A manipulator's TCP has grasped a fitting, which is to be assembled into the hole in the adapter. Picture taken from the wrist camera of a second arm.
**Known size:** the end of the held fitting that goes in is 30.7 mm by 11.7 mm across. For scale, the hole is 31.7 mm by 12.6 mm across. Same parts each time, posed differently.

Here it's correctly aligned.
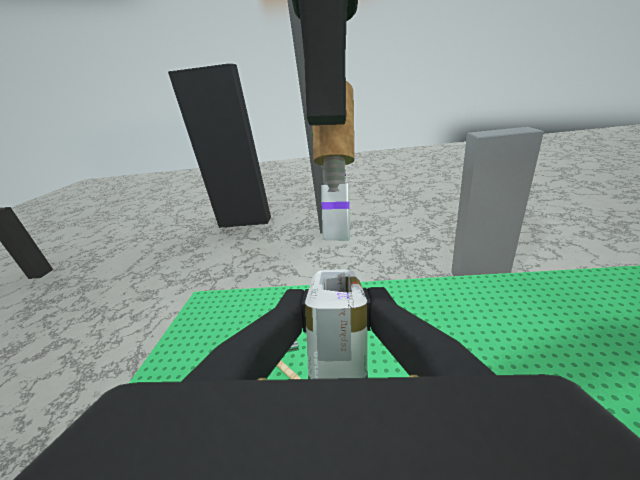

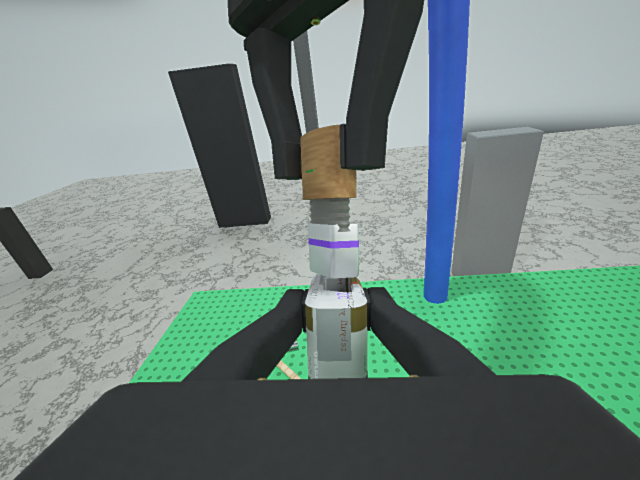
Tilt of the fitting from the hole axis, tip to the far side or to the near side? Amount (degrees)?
0°
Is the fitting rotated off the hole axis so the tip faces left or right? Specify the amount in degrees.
0°
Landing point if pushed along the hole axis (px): (330, 282)

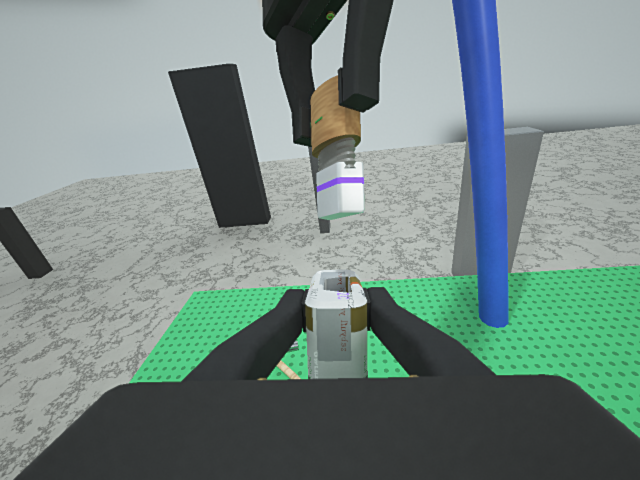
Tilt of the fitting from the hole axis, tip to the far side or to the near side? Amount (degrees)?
10° to the near side
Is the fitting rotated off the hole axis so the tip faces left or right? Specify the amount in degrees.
0°
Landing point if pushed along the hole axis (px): (338, 277)

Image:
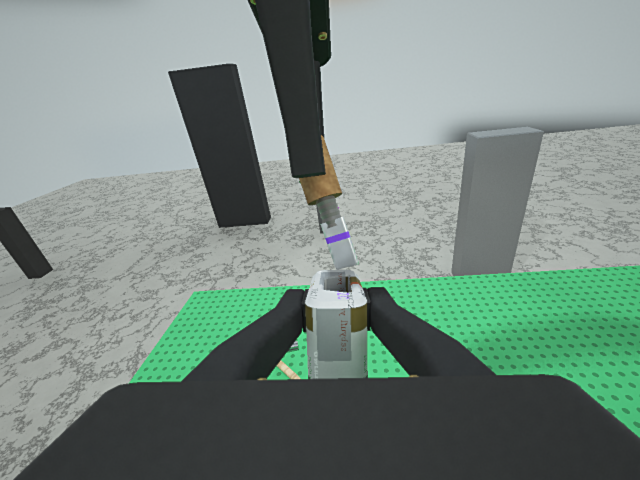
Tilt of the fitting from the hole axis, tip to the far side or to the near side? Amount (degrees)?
3° to the near side
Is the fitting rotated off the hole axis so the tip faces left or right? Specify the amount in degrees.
17° right
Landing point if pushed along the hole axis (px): (347, 275)

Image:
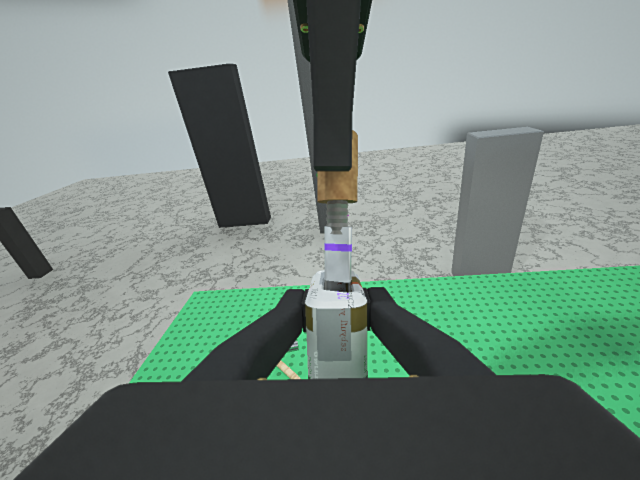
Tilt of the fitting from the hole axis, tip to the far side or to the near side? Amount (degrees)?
3° to the near side
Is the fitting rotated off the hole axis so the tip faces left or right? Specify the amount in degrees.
2° left
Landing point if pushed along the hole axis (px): (337, 282)

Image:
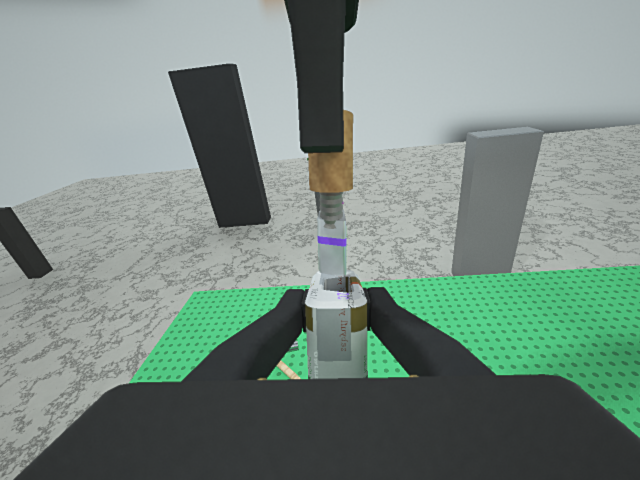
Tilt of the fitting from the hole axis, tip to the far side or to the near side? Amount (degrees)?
9° to the far side
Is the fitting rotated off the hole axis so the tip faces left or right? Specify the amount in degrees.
1° left
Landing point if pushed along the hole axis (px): (332, 284)

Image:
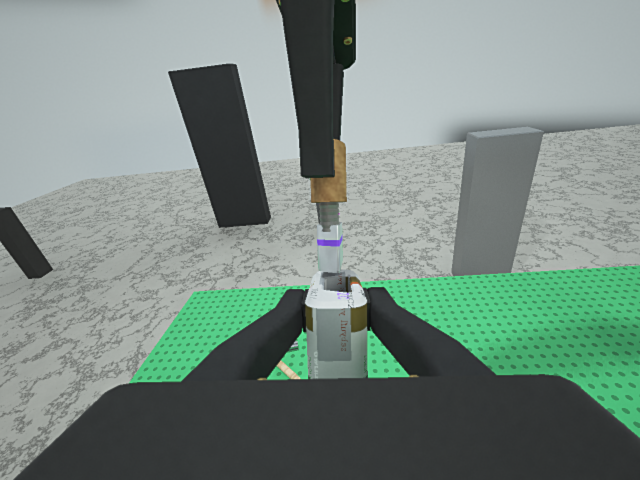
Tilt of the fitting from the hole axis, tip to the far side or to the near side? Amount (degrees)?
0°
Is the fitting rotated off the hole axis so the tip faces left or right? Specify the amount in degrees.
0°
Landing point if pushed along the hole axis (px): (331, 273)
